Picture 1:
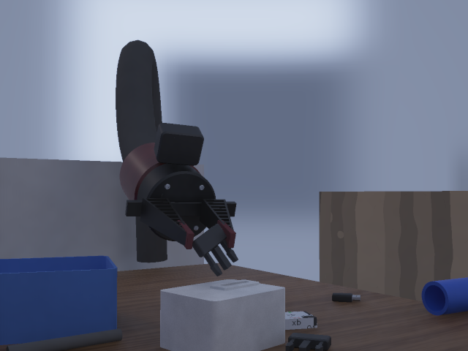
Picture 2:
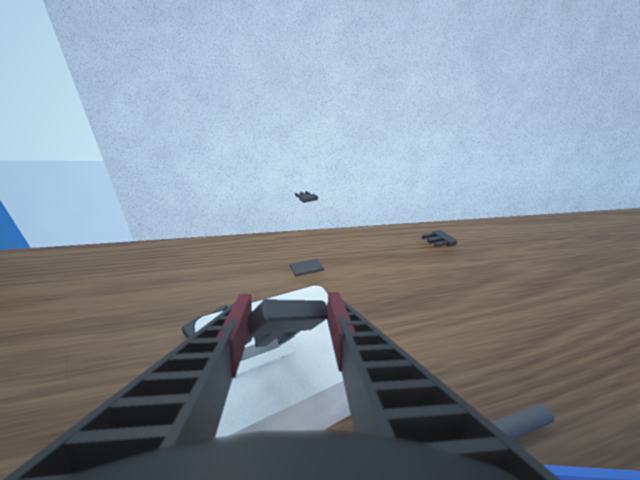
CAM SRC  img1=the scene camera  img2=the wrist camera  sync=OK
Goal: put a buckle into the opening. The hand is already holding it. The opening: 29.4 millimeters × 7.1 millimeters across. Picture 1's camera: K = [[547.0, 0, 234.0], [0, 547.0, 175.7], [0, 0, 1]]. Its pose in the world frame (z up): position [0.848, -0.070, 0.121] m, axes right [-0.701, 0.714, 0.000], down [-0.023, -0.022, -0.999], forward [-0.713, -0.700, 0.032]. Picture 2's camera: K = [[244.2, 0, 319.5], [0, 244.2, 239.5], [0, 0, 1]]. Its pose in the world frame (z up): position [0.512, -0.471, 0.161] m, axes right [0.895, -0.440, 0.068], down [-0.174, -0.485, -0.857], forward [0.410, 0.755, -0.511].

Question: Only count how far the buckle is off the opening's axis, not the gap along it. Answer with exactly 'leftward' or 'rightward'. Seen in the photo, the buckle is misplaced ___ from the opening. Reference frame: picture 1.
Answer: leftward
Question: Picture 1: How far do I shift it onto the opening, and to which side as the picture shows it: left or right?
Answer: 5.7 mm to the right
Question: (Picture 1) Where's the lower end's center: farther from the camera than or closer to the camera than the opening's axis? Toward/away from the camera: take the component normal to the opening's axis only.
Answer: Farther
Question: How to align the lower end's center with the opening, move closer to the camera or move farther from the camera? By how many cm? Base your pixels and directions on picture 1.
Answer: Closer, 0.17 cm
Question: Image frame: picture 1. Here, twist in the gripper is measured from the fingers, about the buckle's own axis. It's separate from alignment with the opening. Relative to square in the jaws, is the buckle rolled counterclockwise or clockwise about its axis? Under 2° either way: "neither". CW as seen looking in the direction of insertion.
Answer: Counterclockwise
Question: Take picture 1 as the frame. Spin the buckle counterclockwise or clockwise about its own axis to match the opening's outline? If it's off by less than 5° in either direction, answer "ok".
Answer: ok
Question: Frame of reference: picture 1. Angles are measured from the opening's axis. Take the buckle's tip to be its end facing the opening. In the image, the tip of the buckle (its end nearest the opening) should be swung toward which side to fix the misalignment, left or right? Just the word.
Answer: left
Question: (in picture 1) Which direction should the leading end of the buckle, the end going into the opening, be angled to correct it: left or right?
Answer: left
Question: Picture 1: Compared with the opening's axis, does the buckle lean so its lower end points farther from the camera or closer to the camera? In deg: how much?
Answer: Farther, 2°
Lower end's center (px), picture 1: [228, 267]
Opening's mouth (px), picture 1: [234, 283]
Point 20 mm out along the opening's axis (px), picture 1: [234, 259]
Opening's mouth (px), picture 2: [252, 350]
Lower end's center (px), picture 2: [259, 341]
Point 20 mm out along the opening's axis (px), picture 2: [249, 324]
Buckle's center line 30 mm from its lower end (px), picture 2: [293, 313]
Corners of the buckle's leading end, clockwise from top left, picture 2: [232, 337], [280, 333], [283, 344], [234, 350]
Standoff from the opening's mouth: 1.25 cm
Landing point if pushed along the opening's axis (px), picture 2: [260, 357]
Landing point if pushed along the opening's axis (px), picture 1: [228, 283]
